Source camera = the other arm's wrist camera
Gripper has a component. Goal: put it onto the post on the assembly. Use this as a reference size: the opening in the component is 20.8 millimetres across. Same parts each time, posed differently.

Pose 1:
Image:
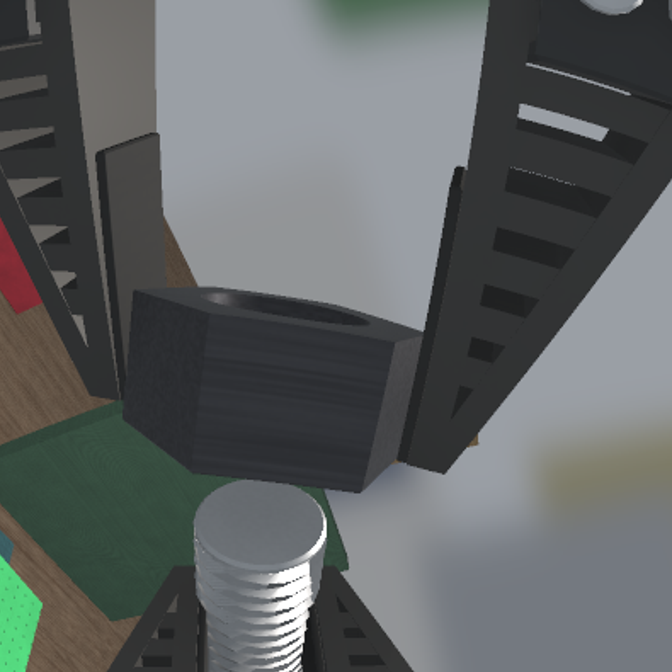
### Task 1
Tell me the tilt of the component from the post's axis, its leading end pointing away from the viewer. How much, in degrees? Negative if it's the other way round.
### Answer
-18

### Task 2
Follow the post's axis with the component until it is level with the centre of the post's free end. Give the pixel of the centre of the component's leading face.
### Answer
(261, 516)

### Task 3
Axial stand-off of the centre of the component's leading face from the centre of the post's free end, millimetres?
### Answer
14 mm

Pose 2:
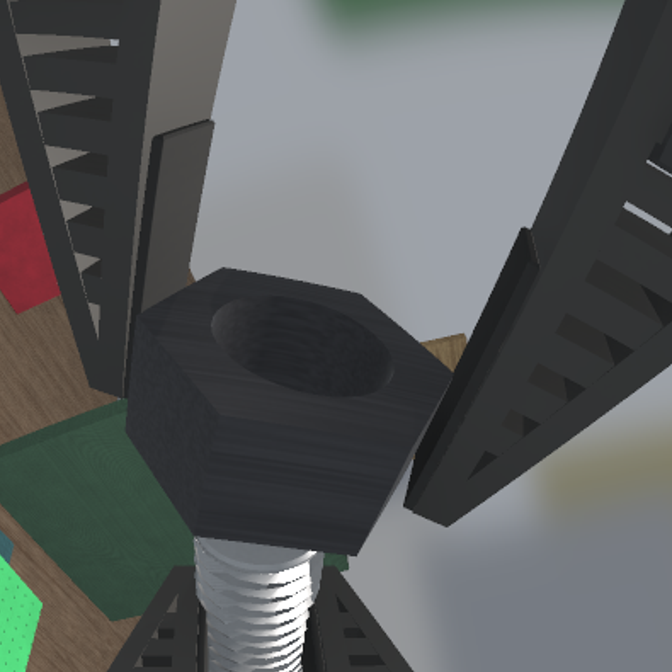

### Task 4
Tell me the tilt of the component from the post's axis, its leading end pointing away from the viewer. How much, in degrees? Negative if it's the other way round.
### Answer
3

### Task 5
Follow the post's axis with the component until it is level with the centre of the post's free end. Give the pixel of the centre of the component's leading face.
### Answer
(265, 527)

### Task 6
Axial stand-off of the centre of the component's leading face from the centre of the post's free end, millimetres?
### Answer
13 mm

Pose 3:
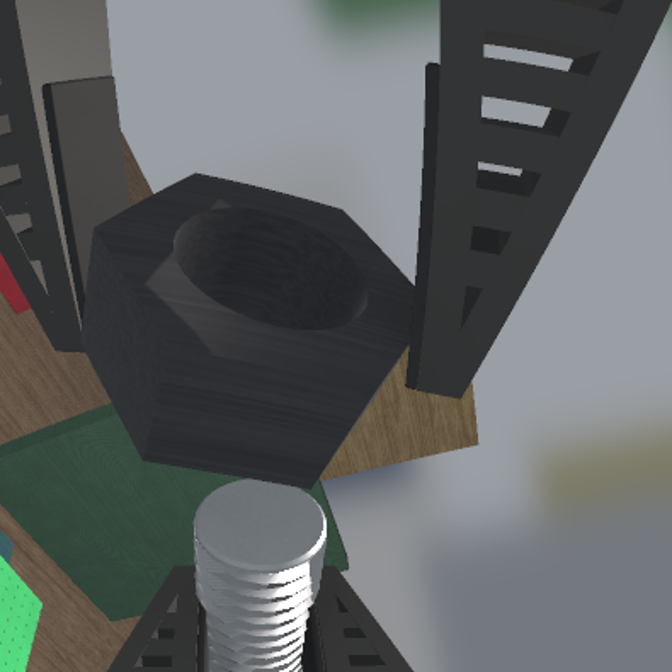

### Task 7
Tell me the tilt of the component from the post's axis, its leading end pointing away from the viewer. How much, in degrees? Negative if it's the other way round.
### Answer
15

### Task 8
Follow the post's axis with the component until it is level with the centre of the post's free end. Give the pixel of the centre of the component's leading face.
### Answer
(230, 511)

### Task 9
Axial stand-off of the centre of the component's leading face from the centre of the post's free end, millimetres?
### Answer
23 mm

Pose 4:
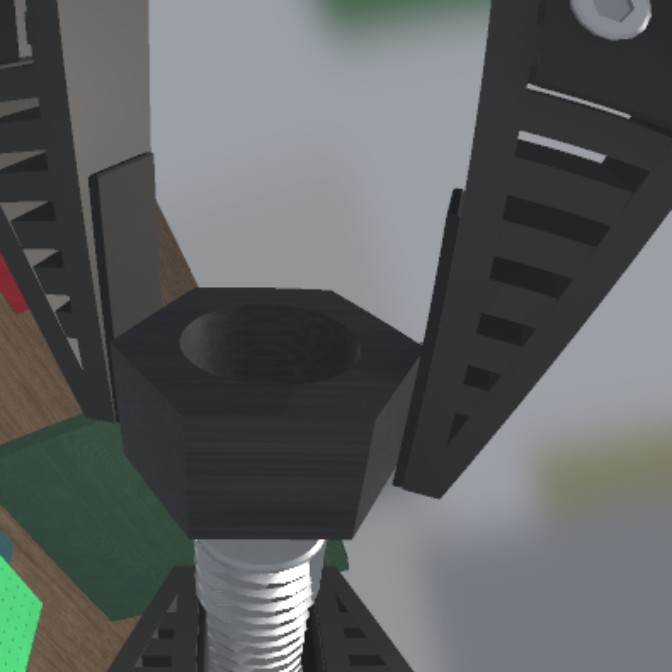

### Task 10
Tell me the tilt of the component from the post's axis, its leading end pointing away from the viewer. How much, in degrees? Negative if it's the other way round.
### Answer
0

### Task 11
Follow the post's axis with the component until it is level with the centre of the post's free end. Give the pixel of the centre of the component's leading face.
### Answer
(261, 518)

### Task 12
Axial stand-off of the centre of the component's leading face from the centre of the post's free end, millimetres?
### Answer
12 mm

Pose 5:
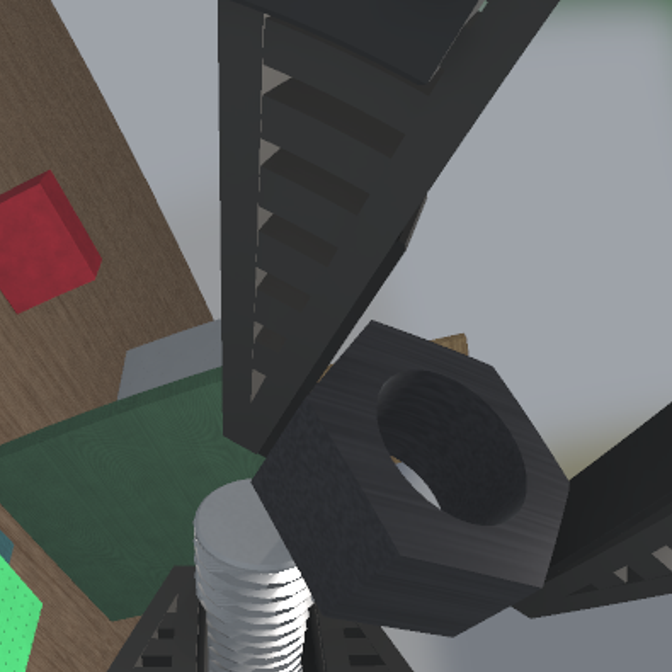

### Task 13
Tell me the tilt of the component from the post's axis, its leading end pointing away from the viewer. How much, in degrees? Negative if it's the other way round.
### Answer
13

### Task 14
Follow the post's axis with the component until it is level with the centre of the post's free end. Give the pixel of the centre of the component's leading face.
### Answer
(373, 551)

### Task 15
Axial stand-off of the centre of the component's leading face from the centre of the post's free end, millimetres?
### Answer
7 mm

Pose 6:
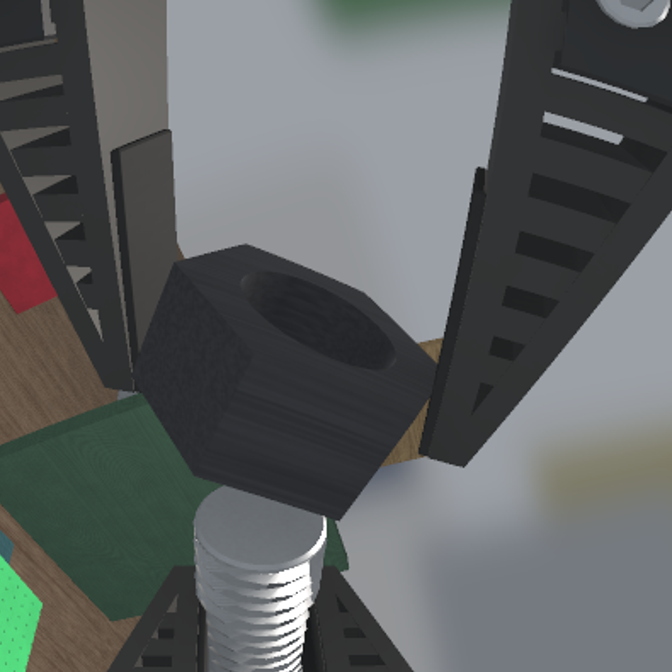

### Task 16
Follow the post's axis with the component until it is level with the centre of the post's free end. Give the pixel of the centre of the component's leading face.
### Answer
(259, 498)

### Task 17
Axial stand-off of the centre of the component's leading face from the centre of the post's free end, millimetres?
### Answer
14 mm

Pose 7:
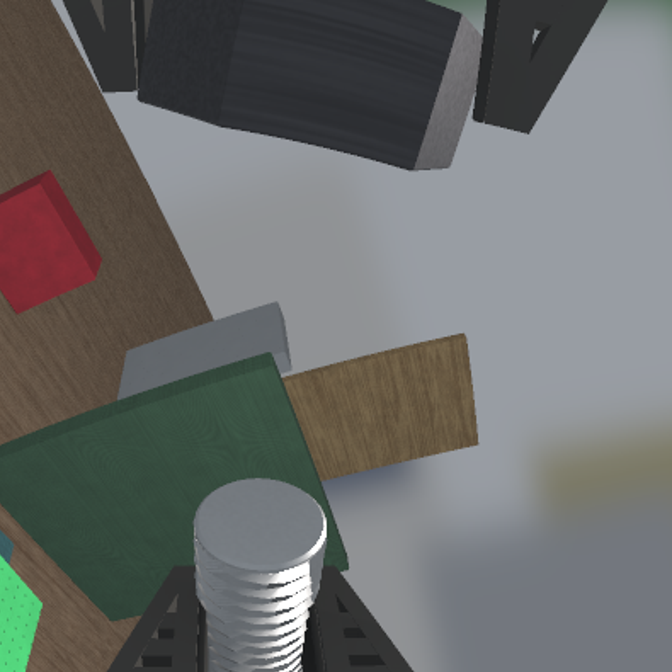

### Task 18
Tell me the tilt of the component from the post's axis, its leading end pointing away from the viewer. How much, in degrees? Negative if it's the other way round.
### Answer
-2

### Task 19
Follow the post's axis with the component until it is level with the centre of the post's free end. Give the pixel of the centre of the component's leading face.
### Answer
(278, 470)

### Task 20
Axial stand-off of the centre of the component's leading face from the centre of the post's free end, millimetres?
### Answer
52 mm

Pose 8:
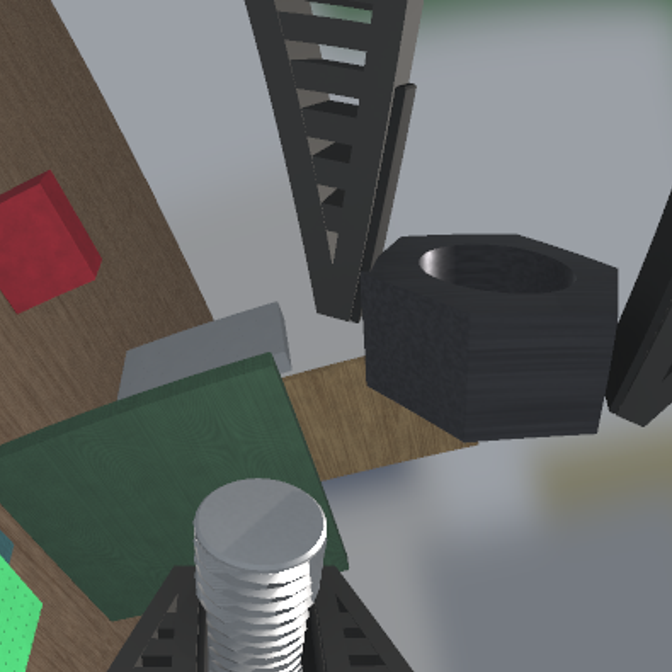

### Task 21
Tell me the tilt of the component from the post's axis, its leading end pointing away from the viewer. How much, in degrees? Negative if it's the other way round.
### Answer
-1

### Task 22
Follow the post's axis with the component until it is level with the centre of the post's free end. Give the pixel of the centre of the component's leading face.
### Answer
(459, 483)

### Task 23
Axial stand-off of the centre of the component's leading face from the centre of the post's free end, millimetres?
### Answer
20 mm
